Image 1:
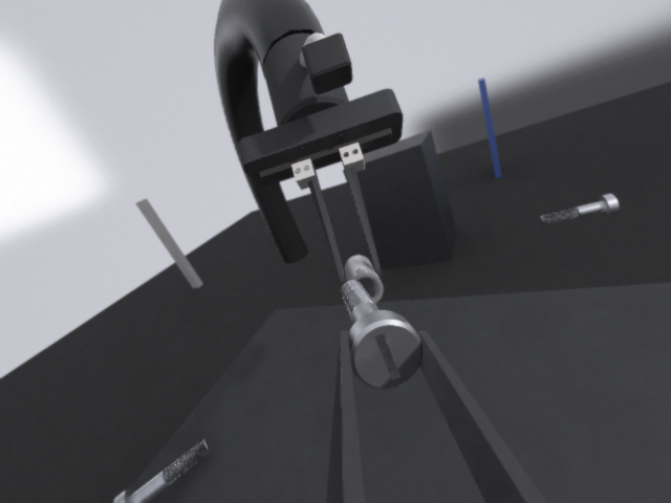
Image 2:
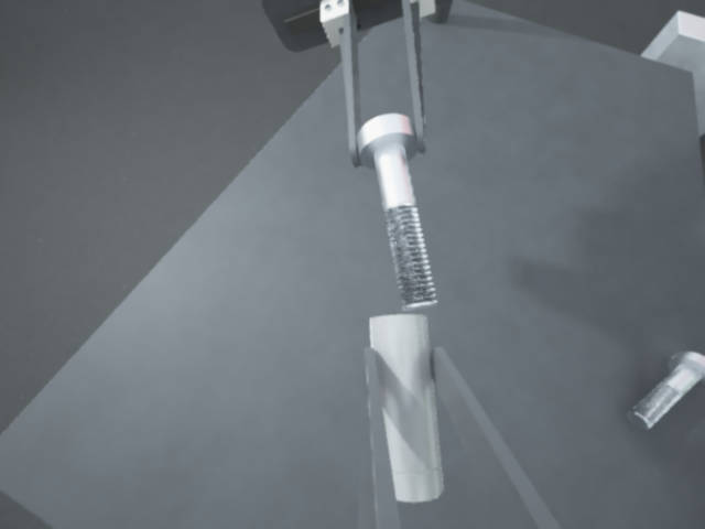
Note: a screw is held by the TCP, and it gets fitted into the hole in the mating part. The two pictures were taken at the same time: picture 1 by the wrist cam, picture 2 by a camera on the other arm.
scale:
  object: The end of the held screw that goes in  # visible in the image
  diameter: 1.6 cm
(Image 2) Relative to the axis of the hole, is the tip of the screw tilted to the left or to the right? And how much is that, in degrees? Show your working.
Tip at (419, 307)
50 mm back along its center line: (399, 205)
If it were straight, that would be at (409, 203)
The difference has a component of 10.4 px to the left
At about 2.11 px/mm, that's 10.4 / 2.11 = 4.9 mm
Its tail end leans asin(4.9 / 50) = 6° that way, so its tip points to the right
Final answer: Right, 6°
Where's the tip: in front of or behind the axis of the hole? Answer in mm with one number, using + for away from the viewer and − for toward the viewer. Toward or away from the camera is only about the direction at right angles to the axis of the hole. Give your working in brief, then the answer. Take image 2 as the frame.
Image 2: tip at (419, 307), hole at (397, 317)
Image 1: tip at (352, 290), hole at (365, 289)
Let g be the gap along the axis, d the offset away from image 2's camera, and s the offset to the right in image 2
s ≈ 9.9 mm
In image 2 it looks 3.8 mm out along the axis: 1.0 g - 0.09 d = 3.8
In image 1 it looks -2.6 mm out along the axis: 0.32 g + 0.93 d - 0.2 s = -2.6
Solving: g = 3.6 mm, d = -1.9 mm
Final answer: -1.9
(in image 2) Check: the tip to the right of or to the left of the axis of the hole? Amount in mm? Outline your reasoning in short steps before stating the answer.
Tip at (419, 307), hole at (397, 317)
Gap along the axis ≈ 3.6 mm
Pushed straight in, it lands at (420, 315)
Its miss has a component of 22.8 px to the right
Scale that way ≈ 2.3 px/mm
Offset = 22.8 / 2.3 = 9.9 mm
Final answer: Right, 9.9 mm
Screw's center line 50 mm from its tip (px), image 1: (366, 317)
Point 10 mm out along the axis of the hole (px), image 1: (367, 294)
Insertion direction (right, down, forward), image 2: [0.04, 0.96, -0.26]
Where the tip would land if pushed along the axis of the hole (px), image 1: (351, 289)
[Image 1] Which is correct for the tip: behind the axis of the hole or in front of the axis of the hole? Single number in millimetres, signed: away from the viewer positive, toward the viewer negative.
-3.3
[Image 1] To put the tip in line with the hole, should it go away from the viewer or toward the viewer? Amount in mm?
Away, 3.3 mm
